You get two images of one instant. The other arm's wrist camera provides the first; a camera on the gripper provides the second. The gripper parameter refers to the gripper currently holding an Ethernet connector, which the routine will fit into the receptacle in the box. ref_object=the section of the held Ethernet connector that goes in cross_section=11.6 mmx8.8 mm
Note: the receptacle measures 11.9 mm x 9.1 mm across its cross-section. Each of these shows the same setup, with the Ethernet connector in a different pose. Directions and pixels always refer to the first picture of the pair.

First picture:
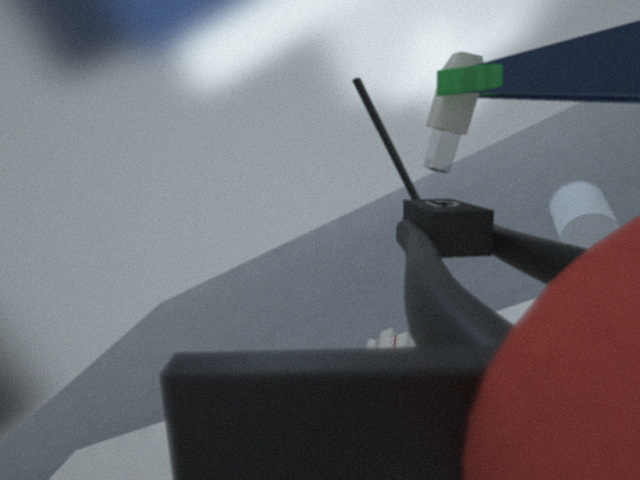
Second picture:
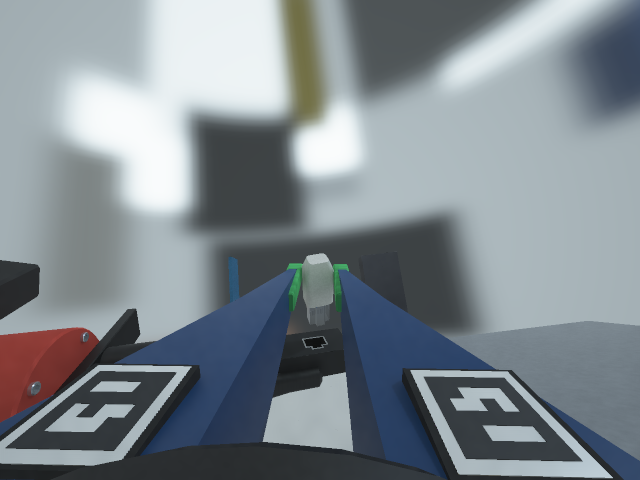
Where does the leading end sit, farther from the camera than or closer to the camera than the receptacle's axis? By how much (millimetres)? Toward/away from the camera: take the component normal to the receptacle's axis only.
farther, 1.1 mm
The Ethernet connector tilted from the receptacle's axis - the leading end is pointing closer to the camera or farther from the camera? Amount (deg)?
farther, 4°
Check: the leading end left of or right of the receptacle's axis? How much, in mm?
left, 2.9 mm
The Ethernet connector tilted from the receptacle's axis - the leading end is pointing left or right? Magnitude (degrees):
left, 14°

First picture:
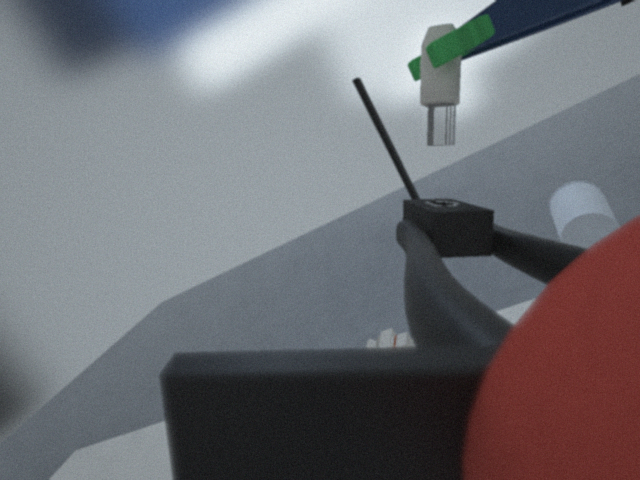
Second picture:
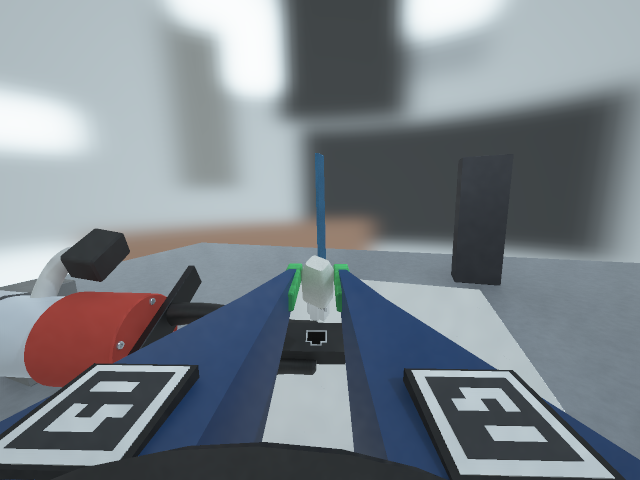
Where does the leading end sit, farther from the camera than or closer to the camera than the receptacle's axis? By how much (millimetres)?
farther, 1.0 mm
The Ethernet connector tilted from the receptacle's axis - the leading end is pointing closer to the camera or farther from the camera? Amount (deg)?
0°
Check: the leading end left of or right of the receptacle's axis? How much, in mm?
left, 1.5 mm
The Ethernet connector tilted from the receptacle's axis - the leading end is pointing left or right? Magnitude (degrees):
0°

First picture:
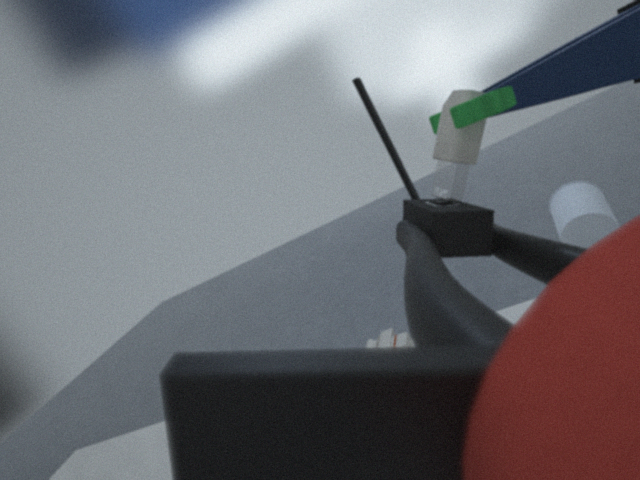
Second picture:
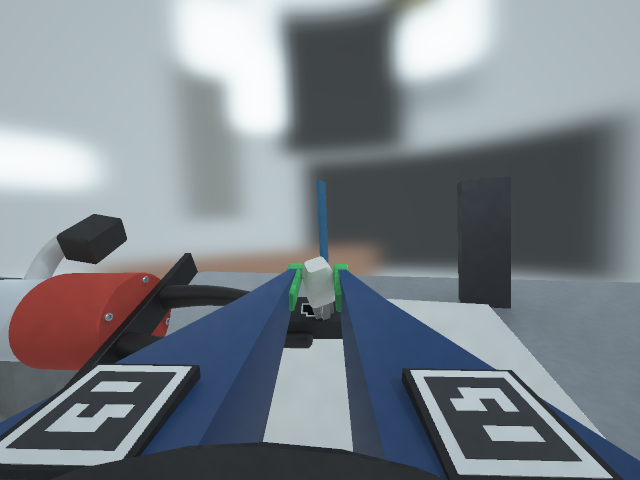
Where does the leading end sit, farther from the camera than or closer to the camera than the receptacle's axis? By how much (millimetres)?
farther, 8.2 mm
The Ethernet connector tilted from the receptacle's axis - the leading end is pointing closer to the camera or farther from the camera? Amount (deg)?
farther, 1°
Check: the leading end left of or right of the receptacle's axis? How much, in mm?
right, 1.8 mm
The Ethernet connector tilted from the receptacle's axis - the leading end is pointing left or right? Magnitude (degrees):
left, 10°
